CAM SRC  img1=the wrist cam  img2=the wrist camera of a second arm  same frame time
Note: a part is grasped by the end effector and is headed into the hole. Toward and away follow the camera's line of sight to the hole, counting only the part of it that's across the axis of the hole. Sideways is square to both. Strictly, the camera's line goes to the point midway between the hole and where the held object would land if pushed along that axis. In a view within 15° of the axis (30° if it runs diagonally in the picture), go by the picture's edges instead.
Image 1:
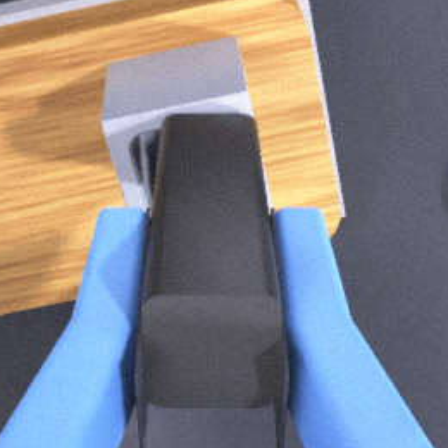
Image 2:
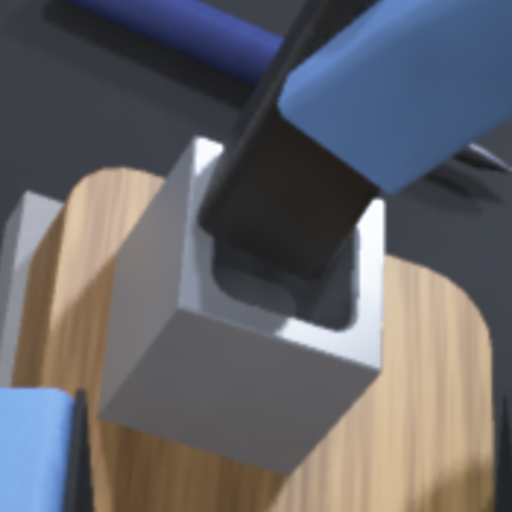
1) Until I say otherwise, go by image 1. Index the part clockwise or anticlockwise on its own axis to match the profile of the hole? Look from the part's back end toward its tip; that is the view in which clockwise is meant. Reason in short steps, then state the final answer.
Across its tip, its midline runs from (161, 157) to (256, 157)
Matched to the hole, that would run from (162, 166) to (256, 148)
So it's rolled about 12° clockwise
Answer: Anticlockwise
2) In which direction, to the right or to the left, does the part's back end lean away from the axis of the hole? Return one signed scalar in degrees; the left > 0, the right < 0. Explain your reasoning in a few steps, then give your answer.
Tip at (209, 157)
50 mm back along its center line: (211, 306)
If it were straight, that would be at (224, 324)
The difference has a component of 12.6 px to the left
At about 6.64 px/mm, that's 12.6 / 6.64 = 1.9 mm
Its back end leans asin(1.9 / 50) = 2° that way, so its tip points to the right
Answer: 2
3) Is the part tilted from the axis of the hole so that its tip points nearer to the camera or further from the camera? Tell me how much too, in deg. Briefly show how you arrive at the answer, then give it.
Tip at (209, 157)
50 mm back along its center line: (211, 306)
If it were straight, that would be at (224, 324)
The difference has a component of 18.3 px nearer to the camera
At about 5.23 px/mm, that's 18.3 / 5.23 = 3.5 mm
Its back end leans asin(3.5 / 50) = 4° that way, so its tip points further from the camera
Answer: Further, 4°
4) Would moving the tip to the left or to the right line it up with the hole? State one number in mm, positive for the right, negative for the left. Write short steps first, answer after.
Tip at (209, 157), hole at (189, 170)
Gap along the axis ≈ 2.5 mm
Pushed straight in, it lands at (208, 151)
Its miss has a component of 20.2 px to the right
Scale that way ≈ 4.89 px/mm
Offset = 20.2 / 4.89 = 4.1 mm
Answer: -4.1
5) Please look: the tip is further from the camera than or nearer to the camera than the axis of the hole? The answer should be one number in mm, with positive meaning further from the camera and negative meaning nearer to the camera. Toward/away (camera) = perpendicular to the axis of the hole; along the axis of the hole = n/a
-4.1
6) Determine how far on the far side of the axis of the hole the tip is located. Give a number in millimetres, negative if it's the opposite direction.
-4.1
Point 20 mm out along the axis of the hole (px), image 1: (192, 226)
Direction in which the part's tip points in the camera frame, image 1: [0.00, -0.38, 0.92]
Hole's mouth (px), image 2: (287, 251)
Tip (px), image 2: (274, 206)
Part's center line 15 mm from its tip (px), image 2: (314, 142)
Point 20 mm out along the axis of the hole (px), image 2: (353, 166)
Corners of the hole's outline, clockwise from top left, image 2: (223, 169), (357, 215), (353, 334), (213, 288)
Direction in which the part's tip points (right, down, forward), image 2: [-0.36, 0.59, 0.72]
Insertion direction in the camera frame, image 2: [-0.43, 0.59, 0.68]
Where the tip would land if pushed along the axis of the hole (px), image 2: (266, 216)
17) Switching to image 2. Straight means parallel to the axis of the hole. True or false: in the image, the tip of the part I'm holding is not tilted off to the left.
True
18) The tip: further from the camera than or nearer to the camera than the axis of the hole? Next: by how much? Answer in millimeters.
Further, 2.7 mm
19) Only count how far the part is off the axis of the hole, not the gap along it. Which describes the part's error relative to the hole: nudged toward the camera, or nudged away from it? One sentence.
It's nudged away from the camera.
